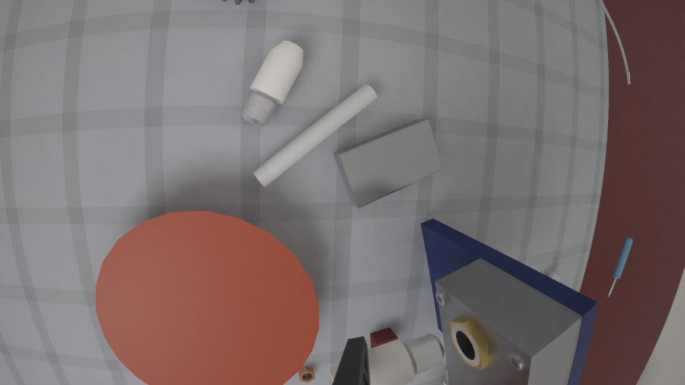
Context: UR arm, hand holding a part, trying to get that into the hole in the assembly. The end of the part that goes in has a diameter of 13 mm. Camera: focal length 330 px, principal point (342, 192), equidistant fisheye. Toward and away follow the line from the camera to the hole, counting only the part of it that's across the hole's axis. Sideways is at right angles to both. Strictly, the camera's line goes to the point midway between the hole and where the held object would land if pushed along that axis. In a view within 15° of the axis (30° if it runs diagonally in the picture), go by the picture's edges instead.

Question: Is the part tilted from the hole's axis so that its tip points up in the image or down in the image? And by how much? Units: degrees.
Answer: down, 5°

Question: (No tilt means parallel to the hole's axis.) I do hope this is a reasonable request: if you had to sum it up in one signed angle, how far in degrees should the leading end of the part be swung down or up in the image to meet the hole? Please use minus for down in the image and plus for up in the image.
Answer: +5°

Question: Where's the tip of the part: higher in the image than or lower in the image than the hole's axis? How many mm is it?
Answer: higher, 5 mm

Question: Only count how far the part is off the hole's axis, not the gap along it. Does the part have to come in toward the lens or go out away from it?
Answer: out

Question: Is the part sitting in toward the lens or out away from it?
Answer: in

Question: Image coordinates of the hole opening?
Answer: (465, 345)

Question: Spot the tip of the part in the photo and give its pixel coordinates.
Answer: (438, 346)

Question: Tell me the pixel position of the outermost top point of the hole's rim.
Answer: (457, 330)

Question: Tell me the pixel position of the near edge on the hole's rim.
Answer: (471, 342)

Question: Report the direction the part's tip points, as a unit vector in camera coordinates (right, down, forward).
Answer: [0.95, -0.23, 0.21]

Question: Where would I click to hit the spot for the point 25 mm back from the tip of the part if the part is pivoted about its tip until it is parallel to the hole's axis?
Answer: (377, 376)

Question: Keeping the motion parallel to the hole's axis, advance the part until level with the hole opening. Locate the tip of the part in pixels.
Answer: (462, 333)

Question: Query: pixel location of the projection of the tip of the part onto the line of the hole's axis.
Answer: (441, 358)

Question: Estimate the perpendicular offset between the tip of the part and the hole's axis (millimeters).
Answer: 6 mm
